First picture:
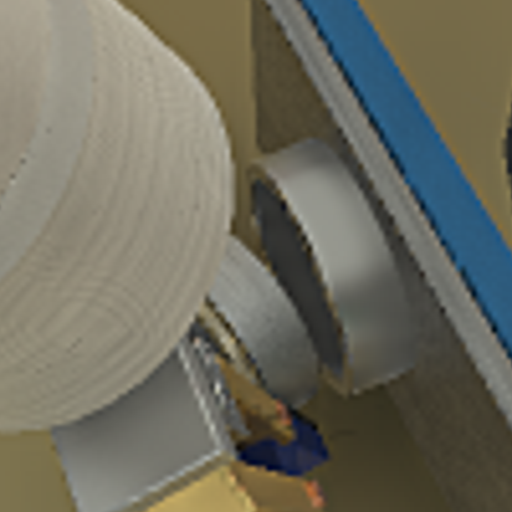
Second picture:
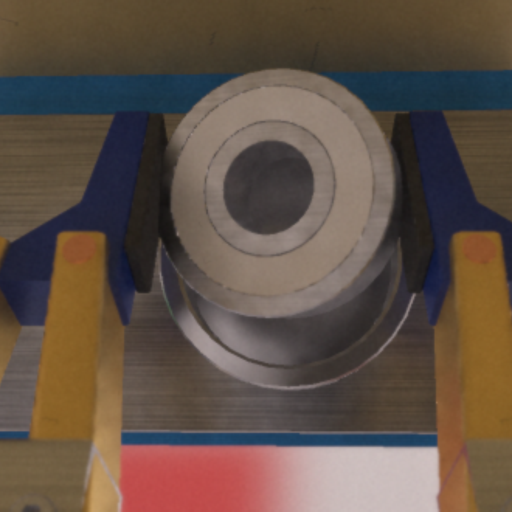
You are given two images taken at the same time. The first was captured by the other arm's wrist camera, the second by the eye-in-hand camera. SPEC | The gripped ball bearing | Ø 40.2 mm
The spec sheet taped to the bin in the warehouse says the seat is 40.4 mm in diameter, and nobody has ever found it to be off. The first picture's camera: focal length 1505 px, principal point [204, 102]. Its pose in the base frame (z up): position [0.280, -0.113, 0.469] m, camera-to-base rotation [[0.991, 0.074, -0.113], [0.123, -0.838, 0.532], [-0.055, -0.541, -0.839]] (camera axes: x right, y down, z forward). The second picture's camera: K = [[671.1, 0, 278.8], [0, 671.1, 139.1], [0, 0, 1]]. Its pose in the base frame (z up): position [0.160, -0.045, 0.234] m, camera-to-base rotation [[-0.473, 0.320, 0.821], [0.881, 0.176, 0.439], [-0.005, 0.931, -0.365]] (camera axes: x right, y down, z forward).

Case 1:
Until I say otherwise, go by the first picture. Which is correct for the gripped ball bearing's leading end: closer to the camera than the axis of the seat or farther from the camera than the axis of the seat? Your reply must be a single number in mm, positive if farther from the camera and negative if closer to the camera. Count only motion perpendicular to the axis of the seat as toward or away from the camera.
6
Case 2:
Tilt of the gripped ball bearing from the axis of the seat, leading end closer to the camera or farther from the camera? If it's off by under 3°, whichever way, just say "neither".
farther
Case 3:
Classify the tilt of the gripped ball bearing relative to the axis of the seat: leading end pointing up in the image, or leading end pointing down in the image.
up
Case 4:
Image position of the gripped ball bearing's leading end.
[252, 311]
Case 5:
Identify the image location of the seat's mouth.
[295, 279]
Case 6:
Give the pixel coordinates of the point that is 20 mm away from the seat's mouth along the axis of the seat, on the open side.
[200, 319]
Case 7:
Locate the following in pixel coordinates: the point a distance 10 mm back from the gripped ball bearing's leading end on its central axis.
[212, 339]
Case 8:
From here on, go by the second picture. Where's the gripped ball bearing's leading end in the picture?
[289, 199]
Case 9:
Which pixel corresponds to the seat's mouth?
[288, 249]
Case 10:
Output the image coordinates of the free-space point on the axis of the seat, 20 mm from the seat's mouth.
[285, 222]
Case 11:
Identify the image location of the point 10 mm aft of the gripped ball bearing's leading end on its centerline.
[272, 189]
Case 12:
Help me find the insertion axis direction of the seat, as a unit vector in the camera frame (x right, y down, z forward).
[0.04, 0.36, 0.93]
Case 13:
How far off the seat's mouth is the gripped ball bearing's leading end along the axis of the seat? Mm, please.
9 mm
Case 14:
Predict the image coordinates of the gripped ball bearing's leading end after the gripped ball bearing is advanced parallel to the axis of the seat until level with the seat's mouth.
[291, 213]
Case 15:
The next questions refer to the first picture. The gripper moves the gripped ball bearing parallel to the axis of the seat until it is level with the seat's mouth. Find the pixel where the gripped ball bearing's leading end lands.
[295, 293]
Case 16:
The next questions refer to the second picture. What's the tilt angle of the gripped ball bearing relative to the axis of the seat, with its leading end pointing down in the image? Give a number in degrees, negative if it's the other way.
-6
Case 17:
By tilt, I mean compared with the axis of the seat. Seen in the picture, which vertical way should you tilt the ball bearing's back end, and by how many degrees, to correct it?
Up, 6°
